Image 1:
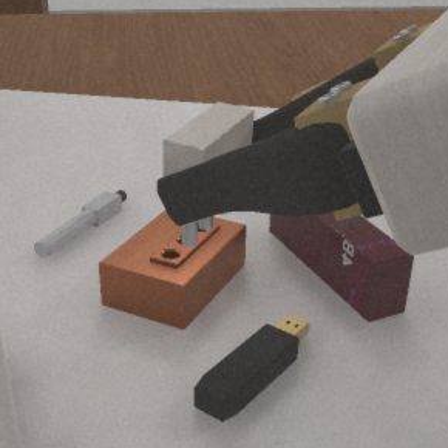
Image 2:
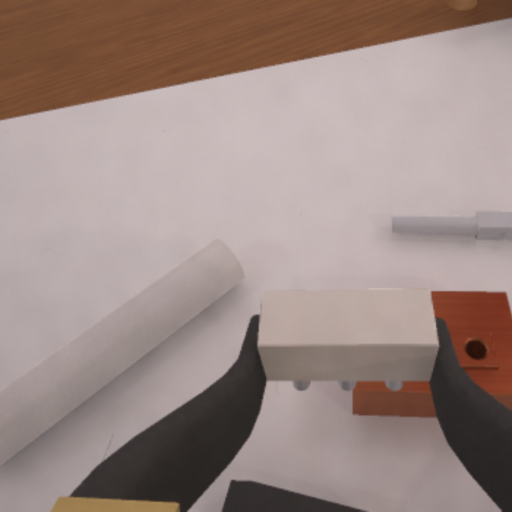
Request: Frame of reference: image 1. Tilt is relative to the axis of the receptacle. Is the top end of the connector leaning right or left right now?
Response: Right
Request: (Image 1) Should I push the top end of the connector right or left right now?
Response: Left
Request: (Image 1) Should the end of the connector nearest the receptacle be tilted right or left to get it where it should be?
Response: right
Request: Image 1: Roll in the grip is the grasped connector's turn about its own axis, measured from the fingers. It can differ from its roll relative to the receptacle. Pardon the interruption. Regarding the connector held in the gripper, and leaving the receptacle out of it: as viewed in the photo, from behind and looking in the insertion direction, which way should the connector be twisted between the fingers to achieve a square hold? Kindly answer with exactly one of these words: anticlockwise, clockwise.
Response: clockwise
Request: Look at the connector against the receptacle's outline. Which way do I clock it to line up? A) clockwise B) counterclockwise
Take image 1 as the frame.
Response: A
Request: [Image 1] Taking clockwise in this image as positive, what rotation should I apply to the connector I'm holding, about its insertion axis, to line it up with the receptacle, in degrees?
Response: +2°
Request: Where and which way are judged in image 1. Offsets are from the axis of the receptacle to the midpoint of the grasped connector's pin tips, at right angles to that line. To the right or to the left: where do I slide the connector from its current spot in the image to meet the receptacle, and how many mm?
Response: To the left, 6.9 mm
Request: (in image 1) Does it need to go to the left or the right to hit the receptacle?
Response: left
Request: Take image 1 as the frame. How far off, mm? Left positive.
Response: -6.9 mm
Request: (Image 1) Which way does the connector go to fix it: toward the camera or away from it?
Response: Away from the camera, 35.7 mm.
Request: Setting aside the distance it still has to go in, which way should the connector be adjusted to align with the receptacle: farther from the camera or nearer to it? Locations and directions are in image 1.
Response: Farther
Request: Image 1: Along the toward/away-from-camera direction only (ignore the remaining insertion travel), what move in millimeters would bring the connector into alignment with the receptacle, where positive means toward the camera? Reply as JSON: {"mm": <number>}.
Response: {"mm": -35.7}
